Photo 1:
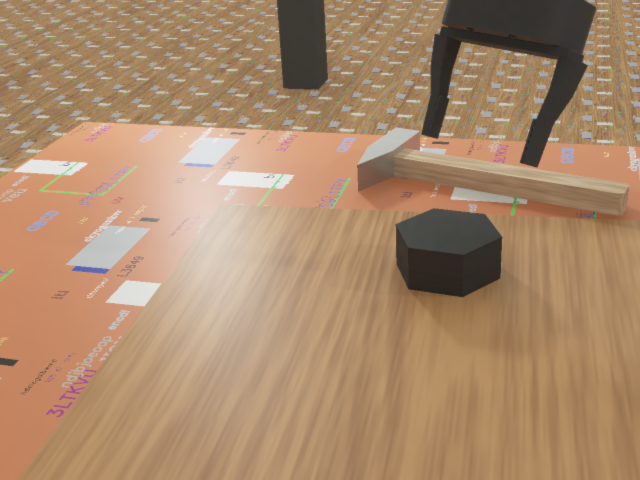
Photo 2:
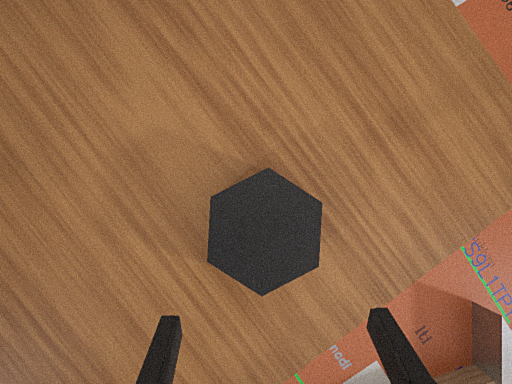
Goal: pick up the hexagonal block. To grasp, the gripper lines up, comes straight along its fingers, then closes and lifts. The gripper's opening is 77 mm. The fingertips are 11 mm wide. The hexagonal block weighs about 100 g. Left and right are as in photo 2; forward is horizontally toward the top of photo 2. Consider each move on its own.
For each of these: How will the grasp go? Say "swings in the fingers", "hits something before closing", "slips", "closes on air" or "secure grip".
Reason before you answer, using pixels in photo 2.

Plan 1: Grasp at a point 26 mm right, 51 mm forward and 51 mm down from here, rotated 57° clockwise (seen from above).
Open fingertips: (274, 140) and (348, 249)
Their height above the table: 30 mm
Way in: clear.
The fingers overlap it by 5 mm from their tips.
They meet a corner or a slope.
That's too steep for friction to hold.
Answer: slips

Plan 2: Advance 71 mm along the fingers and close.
Open fingertips: (202, 229) and (325, 226)
Their height above the table: 17 mm
Way in: clear.
The fingers overlap it by 19 mm from their tips.
Width at the pads: 65 mm
Once gripped, the pads press on it head-on.
Weight: about 100 g
Center of mass: (263, 228)
The pads can hold that.
Answer: secure grip

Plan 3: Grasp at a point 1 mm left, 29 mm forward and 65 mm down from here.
Open fingertips: (201, 230) and (324, 227)
Their height above the table: 16 mm
Way in: clear.
The fingers overlap it by 20 mm from their tips.
Width at the pads: 65 mm
Once gripped, the pads press on it about 5° from head-on.
Weight: about 100 g
Center of mass: (263, 228)
The pads can hold that.
Answer: secure grip

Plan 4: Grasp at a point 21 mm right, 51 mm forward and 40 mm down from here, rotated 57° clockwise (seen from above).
Open fingertips: (267, 136) and (346, 253)
Their height above the table: 41 mm
Way in: clear.
Between the pads: nothing. They close 7 mm short of it.
Answer: closes on air

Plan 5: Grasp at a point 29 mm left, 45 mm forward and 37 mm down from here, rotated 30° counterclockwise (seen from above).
Open fingertips: (150, 244) and (276, 169)
Their height above the table: 44 mm
Way in: clear.
Between the pads: nothing. They close 11 mm short of it.
Answer: closes on air

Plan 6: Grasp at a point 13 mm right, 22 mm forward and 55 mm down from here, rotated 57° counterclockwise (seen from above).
Open fingertips: (255, 299) and (322, 188)
Their height above the table: 26 mm
Way in: clear.
The fingers overlap it by 9 mm from their tips.
Width at the pads: 63 mm
Once gripped, the pads press on it head-on.
Weight: about 100 g
Center of mass: (263, 228)
The pads can hold that.
Answer: secure grip

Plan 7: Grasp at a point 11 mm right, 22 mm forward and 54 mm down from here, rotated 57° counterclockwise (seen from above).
Open fingertips: (251, 300) and (319, 188)
Their height above the table: 27 mm
Way in: clear.
The fingers overlap it by 8 mm from their tips.
Width at the pads: 64 mm
Once gripped, the pads press on it head-on.
Weight: about 100 g
Center of mass: (263, 228)
The pads can hold that.
Answer: secure grip

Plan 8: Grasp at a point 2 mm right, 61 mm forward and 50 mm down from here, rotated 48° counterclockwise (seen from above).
Open fingertips: (226, 228) and (314, 126)
Their height above the table: 31 mm
Way in: a finger hits the hexagonal block at (232, 238).
Answer: hits something before closing
